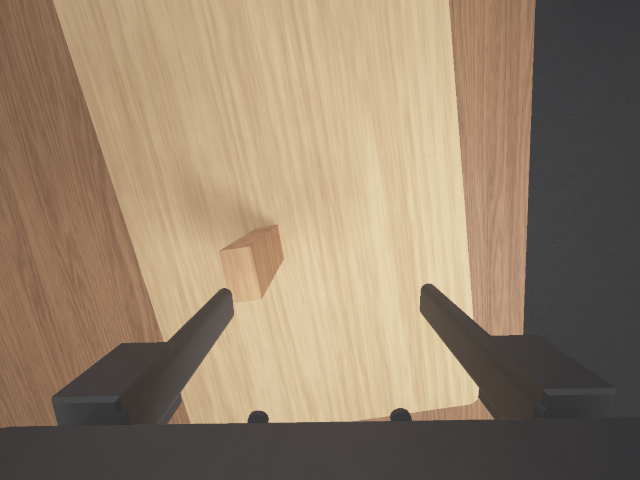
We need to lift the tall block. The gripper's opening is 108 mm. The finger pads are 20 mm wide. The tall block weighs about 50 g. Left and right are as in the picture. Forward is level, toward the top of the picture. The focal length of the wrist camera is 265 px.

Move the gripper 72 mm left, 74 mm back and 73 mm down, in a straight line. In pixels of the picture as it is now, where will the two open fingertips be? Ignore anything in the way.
(187, 343) and (305, 341)

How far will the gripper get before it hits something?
All the way

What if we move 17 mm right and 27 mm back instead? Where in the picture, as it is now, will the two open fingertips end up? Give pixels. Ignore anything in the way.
(265, 344) and (445, 340)

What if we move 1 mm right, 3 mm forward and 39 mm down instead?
(252, 276) and (401, 272)

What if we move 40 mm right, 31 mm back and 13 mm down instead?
(304, 339) and (471, 335)

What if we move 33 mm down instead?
(249, 283) and (402, 279)
